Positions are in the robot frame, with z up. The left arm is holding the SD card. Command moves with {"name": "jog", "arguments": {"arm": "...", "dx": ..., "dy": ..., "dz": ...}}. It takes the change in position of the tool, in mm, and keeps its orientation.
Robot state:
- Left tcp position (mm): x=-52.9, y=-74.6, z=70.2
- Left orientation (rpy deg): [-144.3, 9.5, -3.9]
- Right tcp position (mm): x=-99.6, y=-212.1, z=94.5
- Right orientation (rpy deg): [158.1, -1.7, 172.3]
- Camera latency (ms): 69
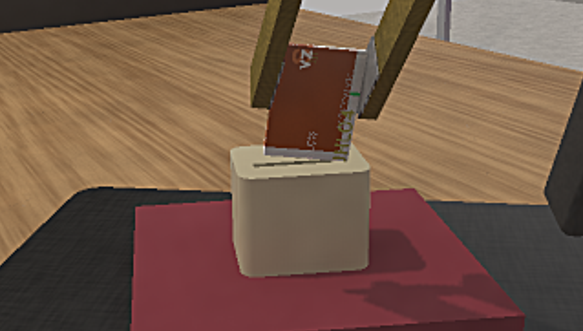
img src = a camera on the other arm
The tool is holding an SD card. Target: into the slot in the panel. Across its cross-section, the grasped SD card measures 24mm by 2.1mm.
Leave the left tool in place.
{"name": "jog", "arguments": {"arm": "left", "dx": 0.0, "dy": 0.0, "dz": 0.0}}
